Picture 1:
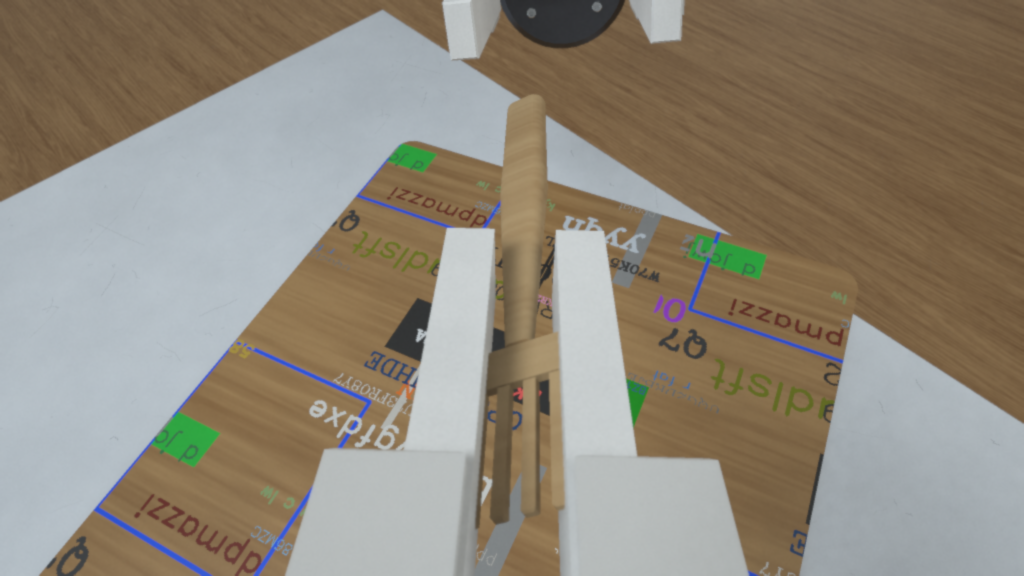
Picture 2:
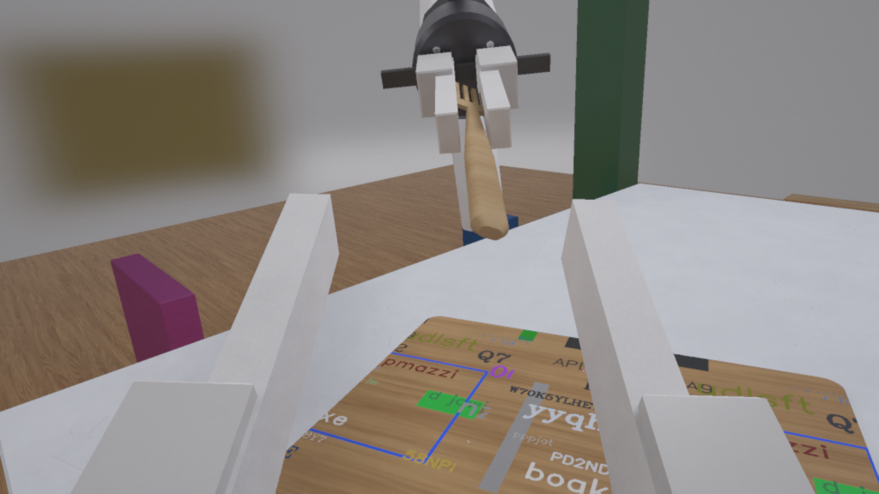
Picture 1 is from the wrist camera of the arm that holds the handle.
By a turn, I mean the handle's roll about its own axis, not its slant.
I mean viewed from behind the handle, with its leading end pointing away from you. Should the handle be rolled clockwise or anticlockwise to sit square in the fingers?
clockwise

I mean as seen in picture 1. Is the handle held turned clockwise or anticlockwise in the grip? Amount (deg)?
25° anticlockwise

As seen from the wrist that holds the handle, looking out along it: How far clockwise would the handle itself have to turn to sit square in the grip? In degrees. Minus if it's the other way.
25
